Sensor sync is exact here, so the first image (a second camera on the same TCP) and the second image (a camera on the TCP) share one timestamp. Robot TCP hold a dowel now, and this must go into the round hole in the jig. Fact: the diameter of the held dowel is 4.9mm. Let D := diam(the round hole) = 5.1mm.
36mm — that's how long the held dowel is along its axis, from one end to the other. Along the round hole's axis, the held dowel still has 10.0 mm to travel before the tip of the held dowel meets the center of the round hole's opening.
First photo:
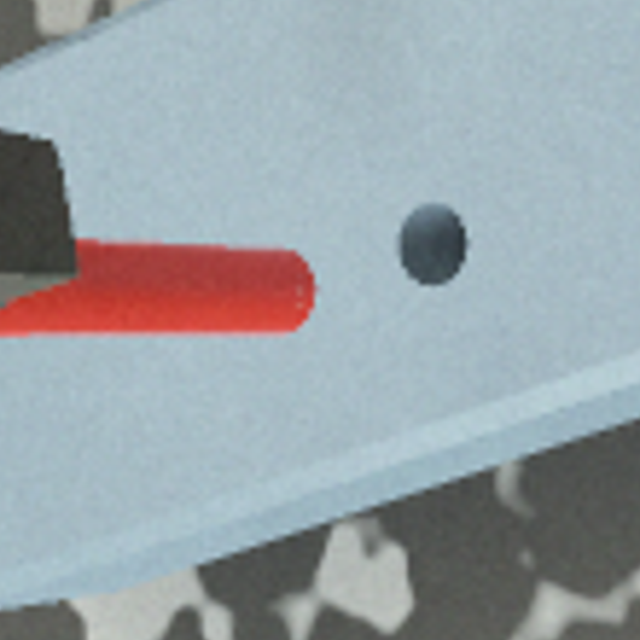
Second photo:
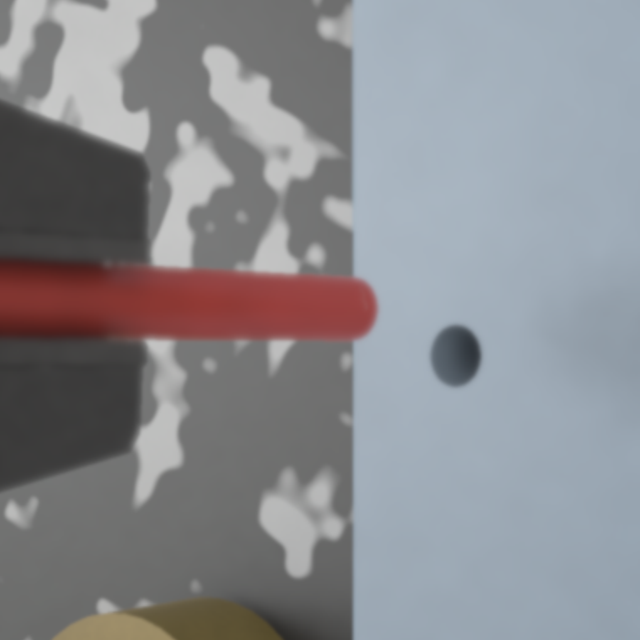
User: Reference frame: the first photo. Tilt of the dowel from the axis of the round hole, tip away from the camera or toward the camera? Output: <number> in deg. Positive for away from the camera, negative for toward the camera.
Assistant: 0
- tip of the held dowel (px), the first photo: (281, 291)
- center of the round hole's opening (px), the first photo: (432, 244)
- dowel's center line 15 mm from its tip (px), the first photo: (81, 287)
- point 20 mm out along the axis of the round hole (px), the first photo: (195, 232)
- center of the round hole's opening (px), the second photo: (455, 355)
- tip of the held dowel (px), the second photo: (352, 308)
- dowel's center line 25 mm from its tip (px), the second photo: (81, 300)
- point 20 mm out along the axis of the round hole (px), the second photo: (278, 355)
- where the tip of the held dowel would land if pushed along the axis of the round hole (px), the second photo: (435, 312)
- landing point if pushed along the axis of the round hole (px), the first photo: (393, 293)
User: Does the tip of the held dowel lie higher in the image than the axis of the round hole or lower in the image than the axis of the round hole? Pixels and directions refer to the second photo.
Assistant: higher
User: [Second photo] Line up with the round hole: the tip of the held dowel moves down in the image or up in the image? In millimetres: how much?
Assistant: down, 4 mm
